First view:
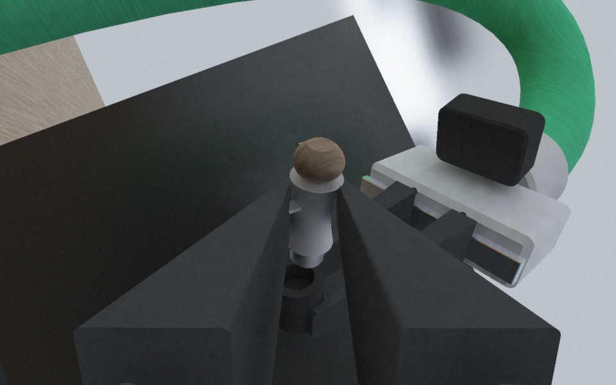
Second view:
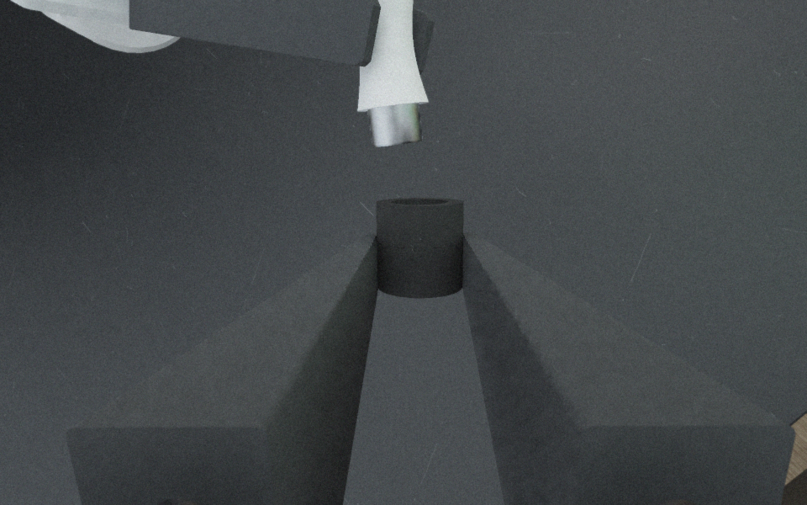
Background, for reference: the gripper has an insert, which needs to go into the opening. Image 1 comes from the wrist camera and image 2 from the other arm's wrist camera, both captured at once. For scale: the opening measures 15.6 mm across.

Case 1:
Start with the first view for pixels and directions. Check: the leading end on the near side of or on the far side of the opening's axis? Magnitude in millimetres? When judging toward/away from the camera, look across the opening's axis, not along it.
4.1 mm to the near side
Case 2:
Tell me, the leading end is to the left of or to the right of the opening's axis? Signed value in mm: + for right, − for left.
+4.3
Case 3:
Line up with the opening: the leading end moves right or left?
Left
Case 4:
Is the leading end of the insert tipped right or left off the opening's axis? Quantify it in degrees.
5.9 deg left
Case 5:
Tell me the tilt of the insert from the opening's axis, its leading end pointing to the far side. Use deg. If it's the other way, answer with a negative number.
+3.6
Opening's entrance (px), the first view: [297, 276]
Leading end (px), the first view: [306, 256]
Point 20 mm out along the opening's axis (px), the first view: [295, 241]
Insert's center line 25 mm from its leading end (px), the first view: [312, 208]
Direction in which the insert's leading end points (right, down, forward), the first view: [-0.09, 0.79, 0.60]
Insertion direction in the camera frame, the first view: [0.01, 0.83, 0.55]
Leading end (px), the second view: [397, 144]
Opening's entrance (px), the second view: [419, 201]
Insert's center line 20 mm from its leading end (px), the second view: [388, 65]
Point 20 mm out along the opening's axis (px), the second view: [419, 126]
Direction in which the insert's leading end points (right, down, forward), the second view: [0.12, 0.97, 0.23]
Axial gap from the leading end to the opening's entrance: 15.5 mm
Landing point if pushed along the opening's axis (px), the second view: [398, 202]
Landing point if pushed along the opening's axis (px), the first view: [307, 282]
